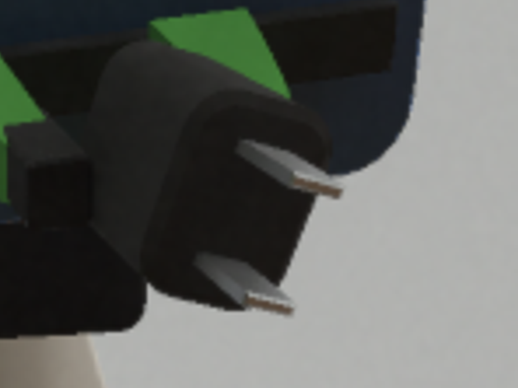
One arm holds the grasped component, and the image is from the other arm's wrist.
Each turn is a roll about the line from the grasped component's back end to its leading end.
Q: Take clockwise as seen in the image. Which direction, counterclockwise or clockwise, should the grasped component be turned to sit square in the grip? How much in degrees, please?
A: Counterclockwise, 21 degrees
